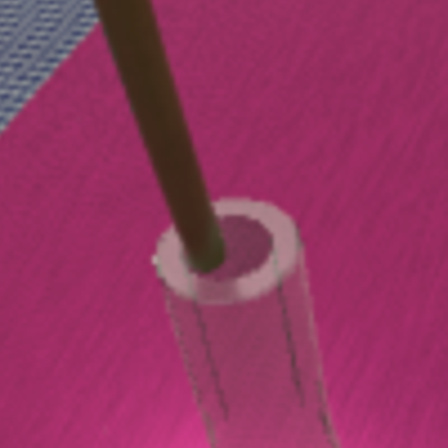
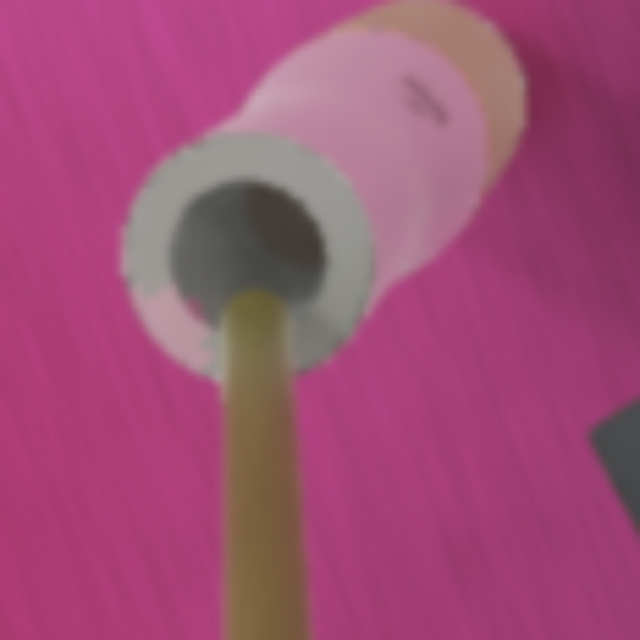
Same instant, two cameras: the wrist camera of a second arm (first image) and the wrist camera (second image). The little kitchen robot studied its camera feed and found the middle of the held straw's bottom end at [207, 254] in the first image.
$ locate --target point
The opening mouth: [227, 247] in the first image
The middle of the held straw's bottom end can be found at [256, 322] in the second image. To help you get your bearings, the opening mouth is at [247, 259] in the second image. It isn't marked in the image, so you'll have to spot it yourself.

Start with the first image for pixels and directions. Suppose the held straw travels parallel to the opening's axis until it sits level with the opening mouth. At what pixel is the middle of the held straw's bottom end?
[210, 270]
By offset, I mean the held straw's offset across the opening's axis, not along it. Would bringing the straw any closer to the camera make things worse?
Yes
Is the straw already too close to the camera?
Yes
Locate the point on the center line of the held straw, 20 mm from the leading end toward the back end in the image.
[170, 148]
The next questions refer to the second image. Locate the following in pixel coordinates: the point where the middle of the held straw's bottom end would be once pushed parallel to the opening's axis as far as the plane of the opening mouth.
[262, 315]
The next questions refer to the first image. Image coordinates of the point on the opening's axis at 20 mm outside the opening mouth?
[197, 106]
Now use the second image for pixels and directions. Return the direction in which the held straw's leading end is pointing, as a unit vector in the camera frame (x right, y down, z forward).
[-0.03, -0.28, 0.96]
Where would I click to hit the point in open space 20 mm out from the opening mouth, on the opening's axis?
[190, 311]
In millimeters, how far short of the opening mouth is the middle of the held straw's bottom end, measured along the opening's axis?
2.5 mm
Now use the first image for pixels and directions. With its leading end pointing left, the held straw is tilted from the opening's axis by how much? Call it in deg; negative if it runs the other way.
-3.1
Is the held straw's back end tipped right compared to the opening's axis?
no
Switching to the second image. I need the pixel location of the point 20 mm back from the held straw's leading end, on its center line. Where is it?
[261, 448]
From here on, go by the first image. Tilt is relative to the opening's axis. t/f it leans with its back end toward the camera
true
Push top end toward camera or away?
away
